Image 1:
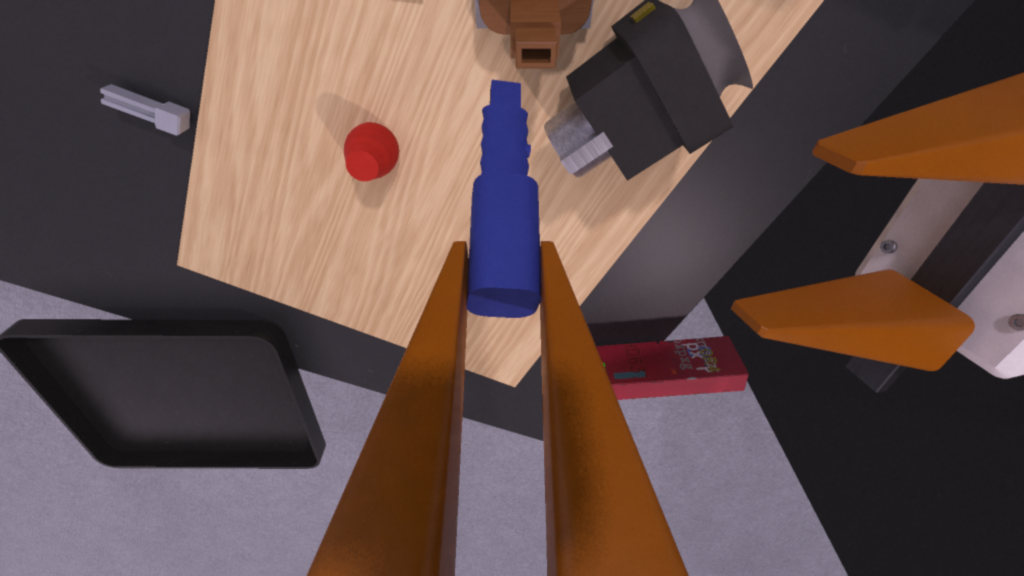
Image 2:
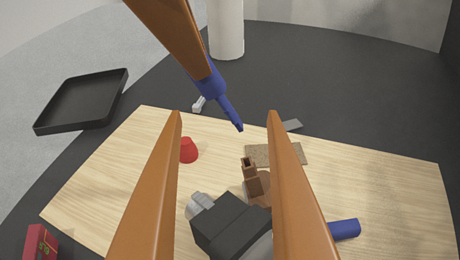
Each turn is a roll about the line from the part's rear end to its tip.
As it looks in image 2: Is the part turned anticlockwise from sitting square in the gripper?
No

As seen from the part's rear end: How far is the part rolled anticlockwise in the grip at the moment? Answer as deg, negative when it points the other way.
-9

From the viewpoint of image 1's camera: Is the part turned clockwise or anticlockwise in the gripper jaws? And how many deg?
9° clockwise

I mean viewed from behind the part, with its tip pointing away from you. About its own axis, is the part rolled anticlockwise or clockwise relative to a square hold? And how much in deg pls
9° clockwise
